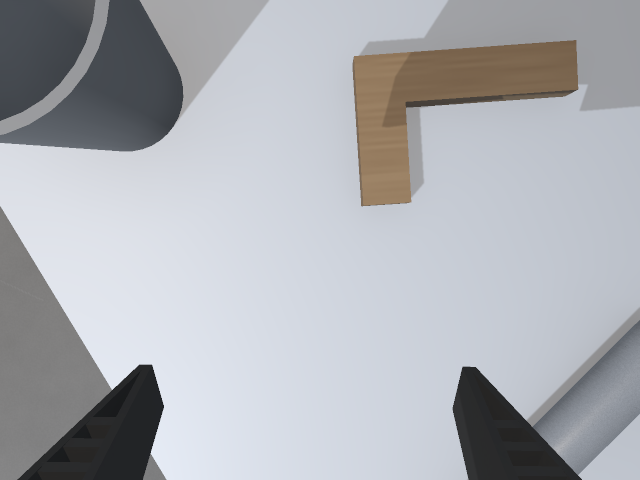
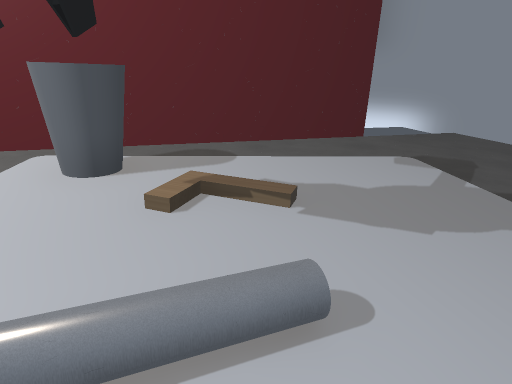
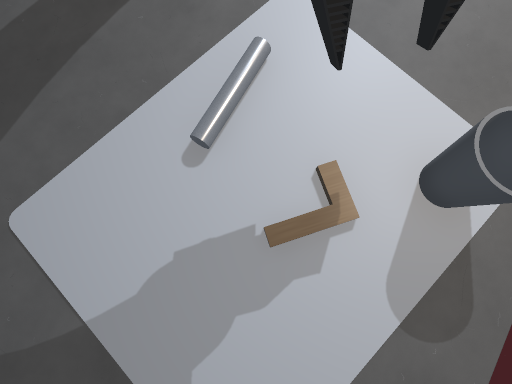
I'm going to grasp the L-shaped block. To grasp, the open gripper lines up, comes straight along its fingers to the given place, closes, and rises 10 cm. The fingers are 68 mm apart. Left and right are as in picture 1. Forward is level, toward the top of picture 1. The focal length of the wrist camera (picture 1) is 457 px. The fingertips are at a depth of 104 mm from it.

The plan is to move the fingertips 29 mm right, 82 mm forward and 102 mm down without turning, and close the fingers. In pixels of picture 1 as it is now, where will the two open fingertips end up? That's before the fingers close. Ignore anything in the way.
[304, 119] and [458, 119]

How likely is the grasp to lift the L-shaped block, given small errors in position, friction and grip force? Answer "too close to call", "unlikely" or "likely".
likely

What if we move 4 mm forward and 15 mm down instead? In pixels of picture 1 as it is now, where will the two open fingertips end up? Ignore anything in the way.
[179, 349] and [440, 351]

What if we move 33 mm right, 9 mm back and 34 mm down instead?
[306, 376] and [532, 377]
